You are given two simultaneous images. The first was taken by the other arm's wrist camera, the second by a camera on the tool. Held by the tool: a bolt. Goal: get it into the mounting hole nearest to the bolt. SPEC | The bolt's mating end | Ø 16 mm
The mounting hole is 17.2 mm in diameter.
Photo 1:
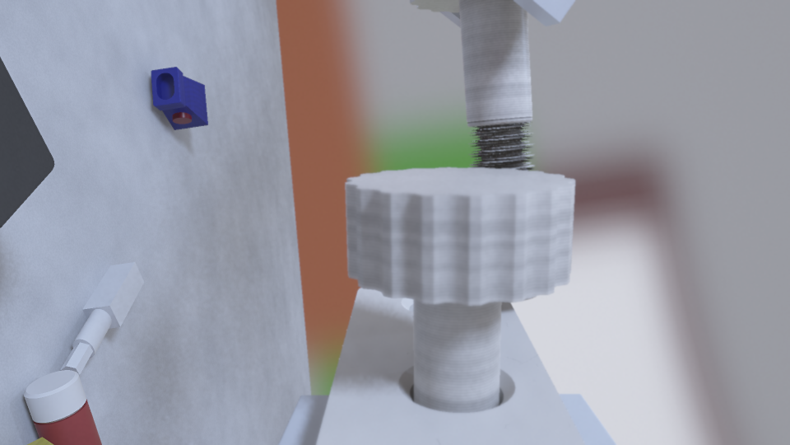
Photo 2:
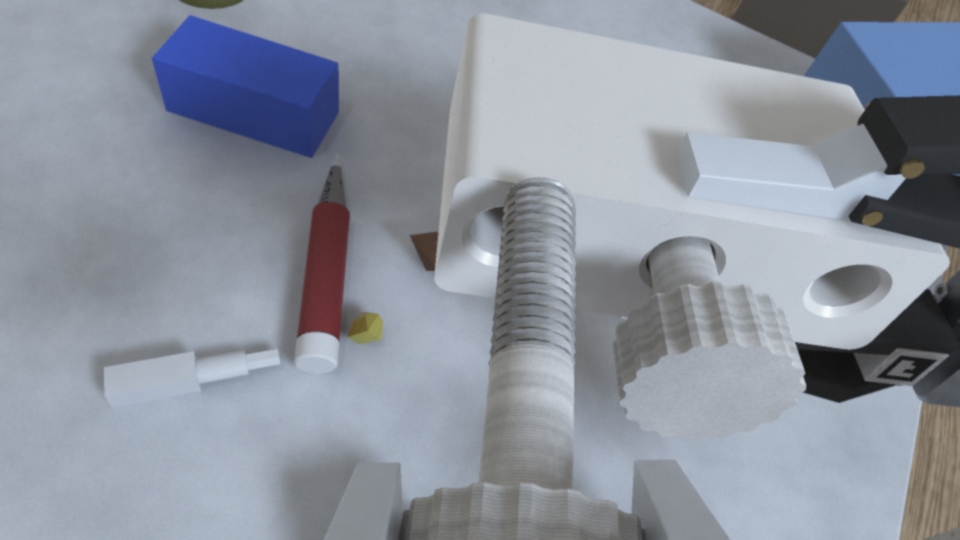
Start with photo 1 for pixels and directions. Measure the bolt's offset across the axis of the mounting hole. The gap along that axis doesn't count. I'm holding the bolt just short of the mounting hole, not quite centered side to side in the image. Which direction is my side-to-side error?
Rightward.
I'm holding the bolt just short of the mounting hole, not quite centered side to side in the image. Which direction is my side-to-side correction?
Leftward.
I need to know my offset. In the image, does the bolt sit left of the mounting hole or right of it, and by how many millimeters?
Right of it, 16.9 mm
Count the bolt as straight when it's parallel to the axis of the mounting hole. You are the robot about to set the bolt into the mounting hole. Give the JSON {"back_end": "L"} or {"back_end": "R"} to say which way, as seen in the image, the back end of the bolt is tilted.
{"back_end": "L"}
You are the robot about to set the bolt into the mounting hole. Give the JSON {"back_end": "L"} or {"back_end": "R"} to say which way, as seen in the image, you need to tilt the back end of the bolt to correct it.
{"back_end": "R"}
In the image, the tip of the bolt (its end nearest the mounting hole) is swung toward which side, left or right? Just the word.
right
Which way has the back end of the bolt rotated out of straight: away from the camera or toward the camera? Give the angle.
Away from the camera, 2°
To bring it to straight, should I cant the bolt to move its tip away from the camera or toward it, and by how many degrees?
Tip away from the camera, 2°
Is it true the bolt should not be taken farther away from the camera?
No
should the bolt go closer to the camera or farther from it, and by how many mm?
farther from the camera, 2.0 mm
